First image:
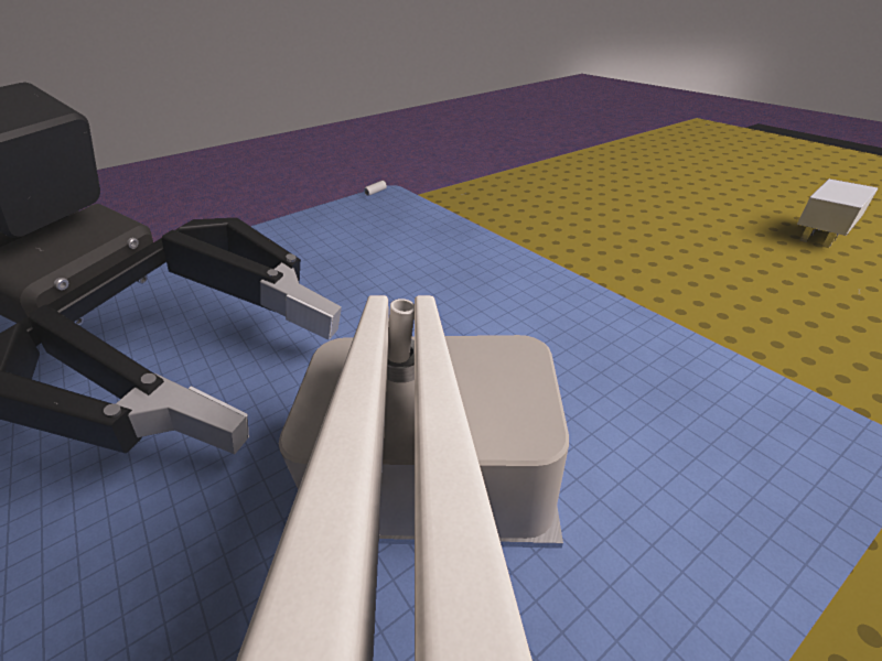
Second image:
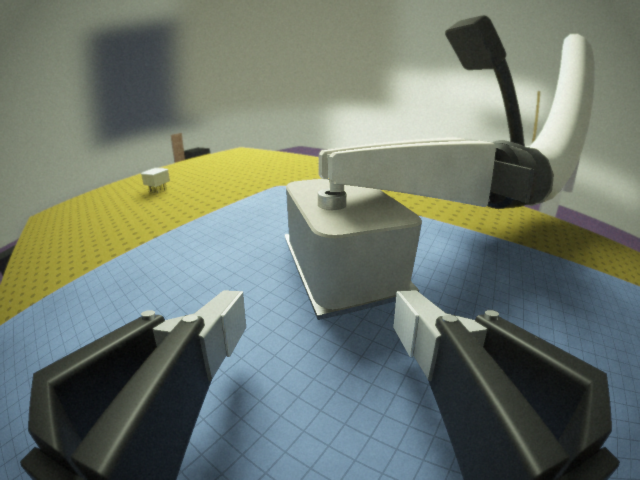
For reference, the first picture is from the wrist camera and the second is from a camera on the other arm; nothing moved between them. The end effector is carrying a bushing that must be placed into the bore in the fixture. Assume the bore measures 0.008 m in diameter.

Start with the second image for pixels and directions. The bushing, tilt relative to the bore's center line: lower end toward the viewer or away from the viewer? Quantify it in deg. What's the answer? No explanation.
11° toward
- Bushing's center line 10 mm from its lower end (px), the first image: (400, 330)

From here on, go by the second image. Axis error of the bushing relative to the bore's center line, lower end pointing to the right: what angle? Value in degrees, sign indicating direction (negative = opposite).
5
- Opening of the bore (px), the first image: (401, 352)
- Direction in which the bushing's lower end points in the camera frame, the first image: [-0.14, 0.76, 0.63]
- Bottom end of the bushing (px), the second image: (337, 191)
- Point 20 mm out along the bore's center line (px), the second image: (332, 154)
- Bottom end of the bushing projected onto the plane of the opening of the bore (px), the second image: (337, 192)
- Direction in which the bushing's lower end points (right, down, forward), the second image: [0.08, 0.95, 0.30]
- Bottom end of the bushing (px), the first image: (397, 355)
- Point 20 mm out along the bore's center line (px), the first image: (394, 301)
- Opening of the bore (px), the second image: (332, 192)
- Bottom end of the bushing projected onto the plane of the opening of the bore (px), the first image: (397, 357)
